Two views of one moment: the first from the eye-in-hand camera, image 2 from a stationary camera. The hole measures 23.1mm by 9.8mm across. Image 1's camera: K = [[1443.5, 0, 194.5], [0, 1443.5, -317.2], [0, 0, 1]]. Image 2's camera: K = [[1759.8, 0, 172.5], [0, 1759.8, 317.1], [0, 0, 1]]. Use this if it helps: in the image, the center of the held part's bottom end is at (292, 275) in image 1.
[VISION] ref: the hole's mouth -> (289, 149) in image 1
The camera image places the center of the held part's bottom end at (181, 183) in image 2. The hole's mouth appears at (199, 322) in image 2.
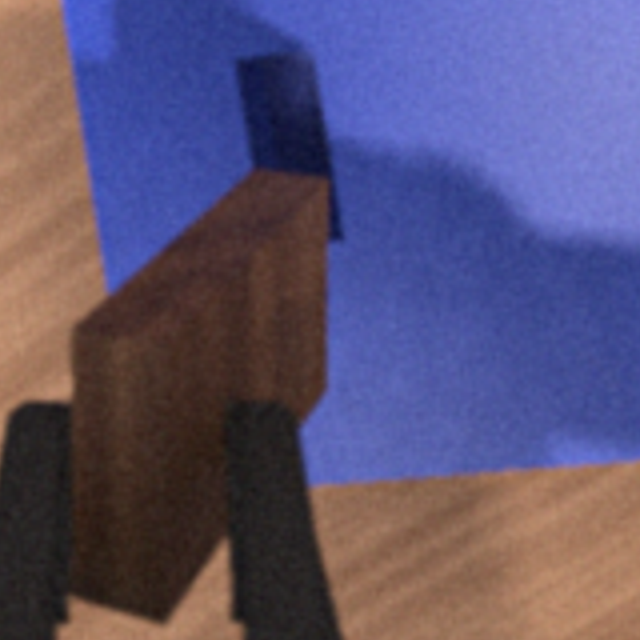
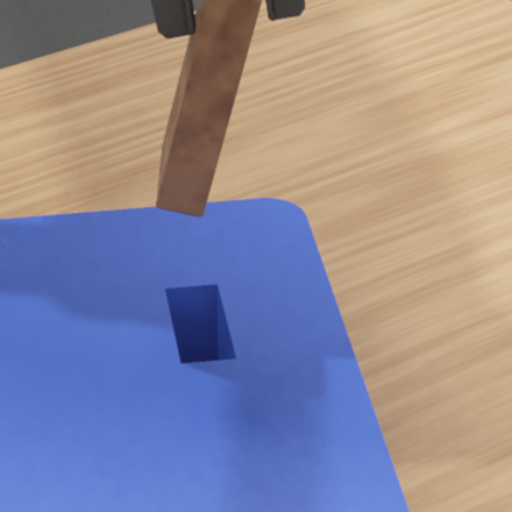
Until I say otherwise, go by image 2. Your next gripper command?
Tilt the held part's rear end 13.6 degrees left, pivoting on its tip. Turn it 9.8 degrees counterclockwise, as seen from its rear end. Move the held part 0.29 cm right and 0.53 cm toward the camera. Then slide it straight in.
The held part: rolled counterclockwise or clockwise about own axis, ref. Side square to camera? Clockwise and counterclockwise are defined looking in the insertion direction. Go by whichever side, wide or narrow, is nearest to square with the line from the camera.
Counterclockwise
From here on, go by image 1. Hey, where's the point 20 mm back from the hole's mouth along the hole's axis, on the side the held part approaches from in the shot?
(269, 204)
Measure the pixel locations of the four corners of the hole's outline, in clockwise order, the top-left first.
(234, 59), (313, 49), (344, 240), (265, 249)
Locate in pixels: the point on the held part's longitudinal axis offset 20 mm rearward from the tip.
(218, 360)
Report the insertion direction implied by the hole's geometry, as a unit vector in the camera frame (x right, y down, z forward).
[0.17, 0.02, 0.98]
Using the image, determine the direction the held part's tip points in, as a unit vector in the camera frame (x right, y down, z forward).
[0.40, -0.01, 0.92]
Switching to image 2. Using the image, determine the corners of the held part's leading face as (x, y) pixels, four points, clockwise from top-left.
(164, 150), (202, 159), (198, 217), (158, 208)
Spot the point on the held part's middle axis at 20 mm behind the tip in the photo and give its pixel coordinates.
(207, 81)
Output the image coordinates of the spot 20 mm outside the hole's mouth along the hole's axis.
(198, 228)
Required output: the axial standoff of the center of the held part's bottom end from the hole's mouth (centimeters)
2.59 cm
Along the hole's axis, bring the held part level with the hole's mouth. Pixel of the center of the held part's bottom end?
(183, 305)
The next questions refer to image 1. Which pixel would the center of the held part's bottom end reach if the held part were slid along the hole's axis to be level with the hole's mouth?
(315, 193)
